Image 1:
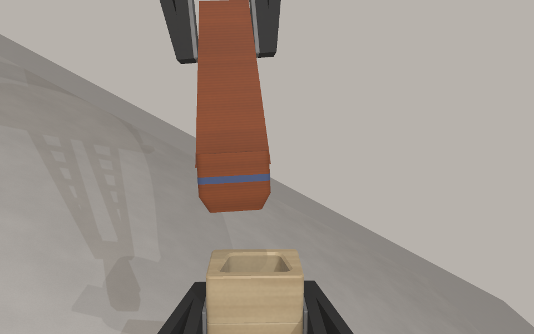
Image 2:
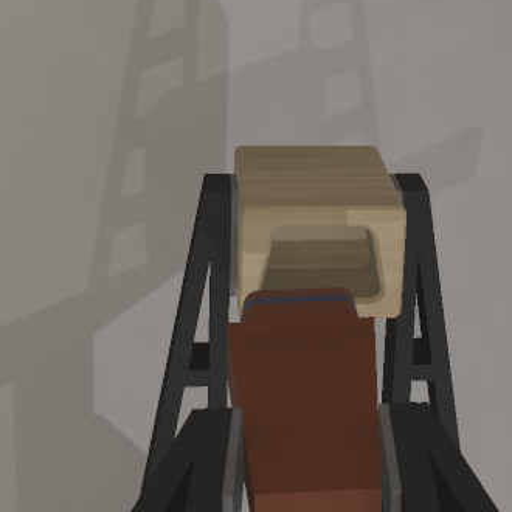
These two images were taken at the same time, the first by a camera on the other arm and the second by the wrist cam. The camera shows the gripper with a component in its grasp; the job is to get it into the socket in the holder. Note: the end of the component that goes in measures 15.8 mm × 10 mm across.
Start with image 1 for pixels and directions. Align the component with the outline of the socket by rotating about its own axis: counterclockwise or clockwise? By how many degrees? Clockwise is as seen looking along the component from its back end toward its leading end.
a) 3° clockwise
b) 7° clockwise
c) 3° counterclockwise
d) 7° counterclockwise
a
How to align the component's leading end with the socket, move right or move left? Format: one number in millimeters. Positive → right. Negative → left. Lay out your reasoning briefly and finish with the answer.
Leading end at x=235, y=208, socket at x=254, y=261
Gap along the axis ≈ 13.5 mm
Pushed straight in, it lands at x=236, y=263
Its miss has a component of 18.4 px left
Scale that way ≈ 4.22 px/mm
Offset = 18.4 / 4.22 = 4.4 mm
So: 4.4
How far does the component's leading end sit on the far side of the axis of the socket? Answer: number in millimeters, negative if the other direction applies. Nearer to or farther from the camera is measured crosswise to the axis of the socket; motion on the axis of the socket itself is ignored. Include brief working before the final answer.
Image 1: leading end at x=235, y=208, socket at x=254, y=261
Image 2: leading end at x=298, y=318, socket at x=322, y=264
Let g be the gap along the axis, d the offset away from image 1's camera, and s the offset to the right in image 1
s ≈ -4.4 mm
In image 1 it looks 12.0 mm out along the axis: 0.91 g + 0.4 d + 0.01 s = 12.0
In image 2 it looks 5.4 mm out along the axis: 0.42 g - 0.88 d + 0.22 s = 5.4
Solving: g = 13.6 mm, d = -0.8 mm
So: -0.8
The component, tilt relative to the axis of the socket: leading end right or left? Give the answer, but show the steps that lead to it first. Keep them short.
Leading end at x=235, y=208
30 mm back along its center line: x=228, y=75
If it were straight, that would be at x=234, y=74
The difference has a component of 6.4 px left
At about 4.57 px/mm, that's 6.4 / 4.57 = 1.4 mm
Its back end leans asin(1.4 / 30) = 3° that way, so its leading end points right
So: Right
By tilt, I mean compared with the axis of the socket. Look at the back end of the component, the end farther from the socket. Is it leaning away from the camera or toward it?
Away
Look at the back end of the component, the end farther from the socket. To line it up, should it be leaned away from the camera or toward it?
Toward it
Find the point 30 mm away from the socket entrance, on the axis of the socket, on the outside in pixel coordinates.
x=254, y=136
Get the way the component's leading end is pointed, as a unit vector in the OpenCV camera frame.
[0.05, 0.99, 0.10]
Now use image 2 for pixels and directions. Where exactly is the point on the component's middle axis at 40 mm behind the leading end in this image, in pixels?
x=315, y=483
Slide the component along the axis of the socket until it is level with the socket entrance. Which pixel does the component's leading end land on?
x=289, y=271
